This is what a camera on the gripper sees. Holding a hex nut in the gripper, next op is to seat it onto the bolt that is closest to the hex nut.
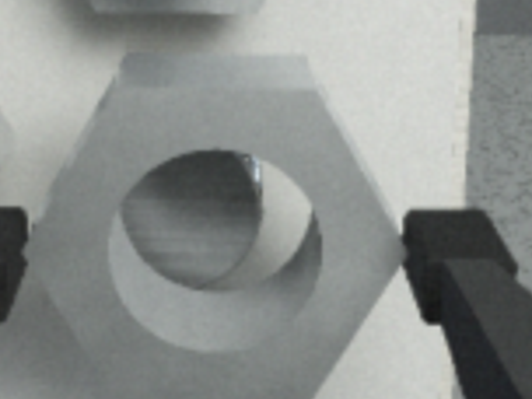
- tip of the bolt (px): (173, 210)
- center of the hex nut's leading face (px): (215, 202)
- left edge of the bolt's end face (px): (90, 205)
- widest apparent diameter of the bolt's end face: 168 px
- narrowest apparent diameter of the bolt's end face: 159 px
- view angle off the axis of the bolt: 17°
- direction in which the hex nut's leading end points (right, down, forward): [-0.01, -0.31, 0.95]
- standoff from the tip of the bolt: 2 mm
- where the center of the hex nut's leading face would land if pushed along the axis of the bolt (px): (215, 196)
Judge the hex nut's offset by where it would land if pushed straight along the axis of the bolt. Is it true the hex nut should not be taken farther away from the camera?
No
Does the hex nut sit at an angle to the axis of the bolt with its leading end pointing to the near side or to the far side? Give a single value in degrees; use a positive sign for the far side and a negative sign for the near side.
0
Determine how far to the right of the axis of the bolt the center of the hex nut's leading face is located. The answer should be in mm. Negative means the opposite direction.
5
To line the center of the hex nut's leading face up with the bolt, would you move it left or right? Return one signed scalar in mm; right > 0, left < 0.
-5
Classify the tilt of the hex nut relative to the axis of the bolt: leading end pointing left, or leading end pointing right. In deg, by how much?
0°
